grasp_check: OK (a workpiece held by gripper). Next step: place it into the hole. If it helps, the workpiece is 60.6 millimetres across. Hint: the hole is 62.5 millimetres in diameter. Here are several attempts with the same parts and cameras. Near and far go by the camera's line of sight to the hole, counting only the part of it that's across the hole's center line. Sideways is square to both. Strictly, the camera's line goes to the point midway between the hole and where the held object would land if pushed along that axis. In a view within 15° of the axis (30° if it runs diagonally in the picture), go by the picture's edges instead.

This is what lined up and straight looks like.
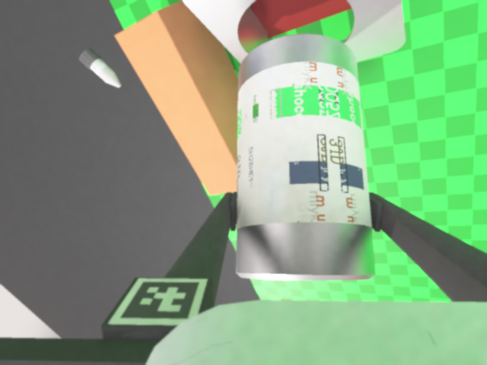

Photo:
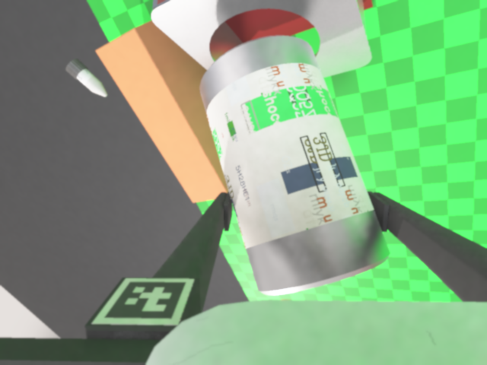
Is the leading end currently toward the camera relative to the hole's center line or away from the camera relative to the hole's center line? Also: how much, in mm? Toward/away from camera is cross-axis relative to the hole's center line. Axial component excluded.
11.5 mm toward
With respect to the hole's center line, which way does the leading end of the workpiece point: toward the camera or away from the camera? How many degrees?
3° toward
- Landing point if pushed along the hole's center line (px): (255, 37)
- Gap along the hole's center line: 22.0 mm

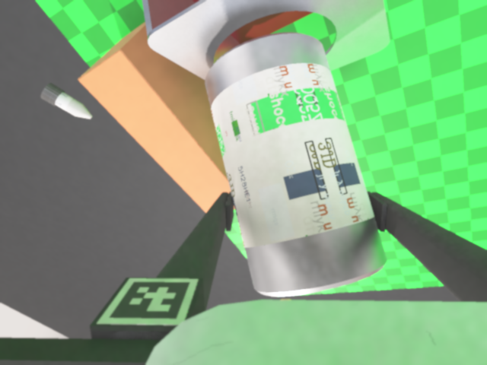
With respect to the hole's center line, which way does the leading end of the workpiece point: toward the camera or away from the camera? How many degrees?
2° toward
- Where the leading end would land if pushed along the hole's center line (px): (260, 56)
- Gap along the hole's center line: 6.3 mm

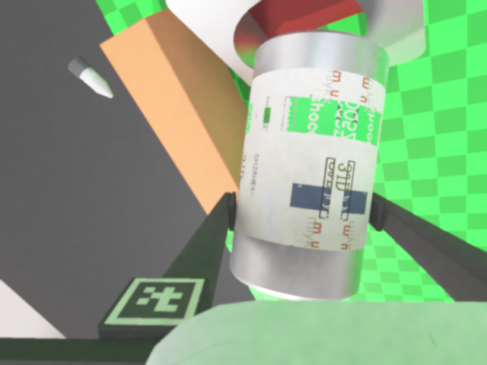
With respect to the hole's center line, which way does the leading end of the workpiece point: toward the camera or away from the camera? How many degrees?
14° toward
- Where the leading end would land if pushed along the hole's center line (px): (318, 40)
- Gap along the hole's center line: 9.3 mm

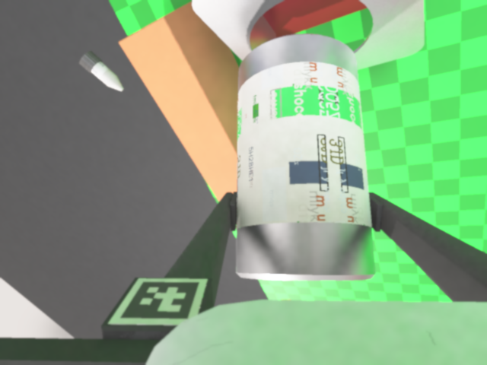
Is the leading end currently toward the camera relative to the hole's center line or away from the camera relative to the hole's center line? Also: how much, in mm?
3.5 mm away
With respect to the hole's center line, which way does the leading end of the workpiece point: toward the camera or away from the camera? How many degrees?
2° away
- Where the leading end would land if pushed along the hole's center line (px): (294, 45)
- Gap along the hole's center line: 15.1 mm

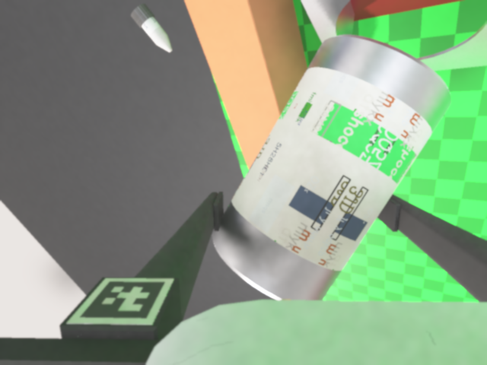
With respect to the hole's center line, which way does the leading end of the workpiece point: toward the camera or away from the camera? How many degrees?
6° toward
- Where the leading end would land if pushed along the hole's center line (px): (388, 24)
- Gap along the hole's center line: 23.8 mm

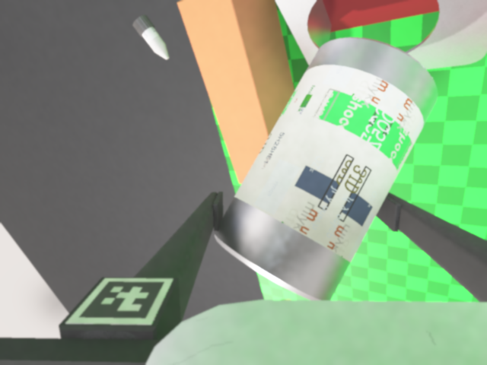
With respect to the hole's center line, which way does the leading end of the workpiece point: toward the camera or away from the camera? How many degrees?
2° toward
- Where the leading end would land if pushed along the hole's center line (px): (378, 27)
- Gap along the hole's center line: 29.8 mm

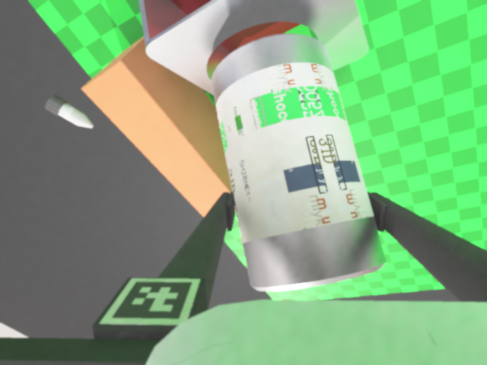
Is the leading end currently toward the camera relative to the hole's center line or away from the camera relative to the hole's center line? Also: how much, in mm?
8.4 mm toward
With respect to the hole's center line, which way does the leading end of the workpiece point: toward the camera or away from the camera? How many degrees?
0°
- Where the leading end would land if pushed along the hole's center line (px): (264, 52)
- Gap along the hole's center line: 10.8 mm
